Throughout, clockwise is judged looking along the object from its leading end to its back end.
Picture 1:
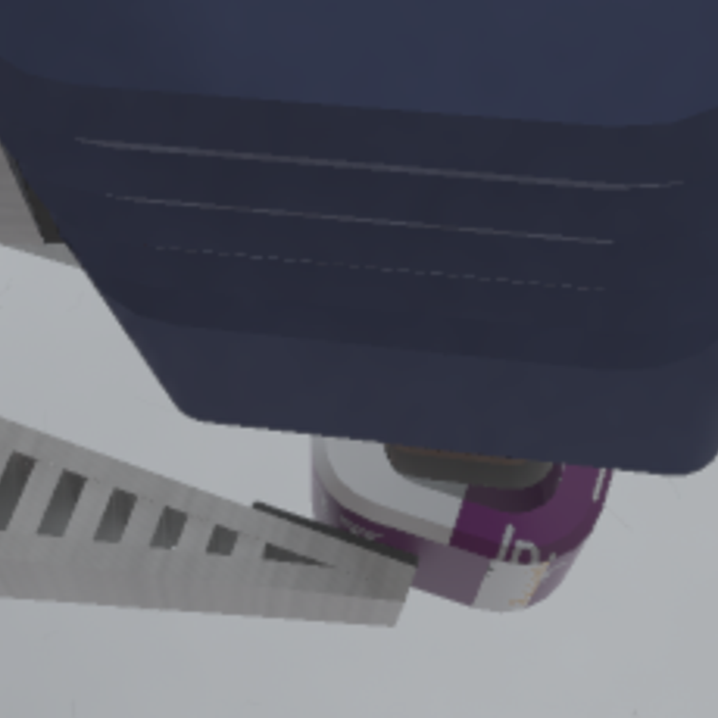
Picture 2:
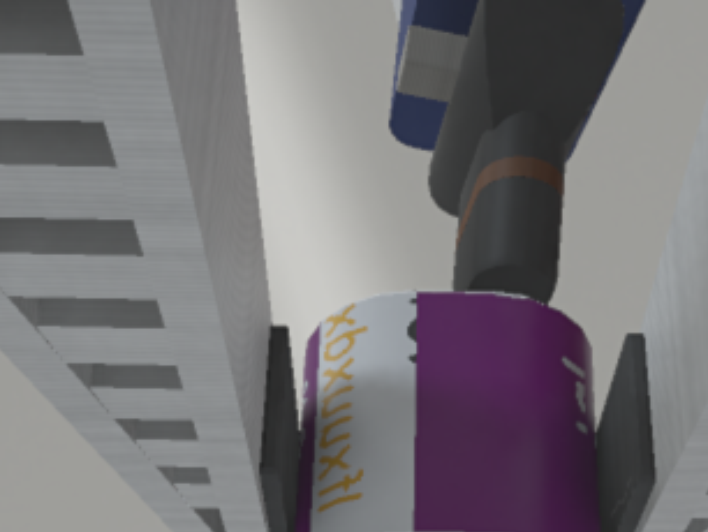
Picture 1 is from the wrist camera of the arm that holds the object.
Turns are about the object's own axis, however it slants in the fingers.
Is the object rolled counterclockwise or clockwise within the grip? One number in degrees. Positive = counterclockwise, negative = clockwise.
6
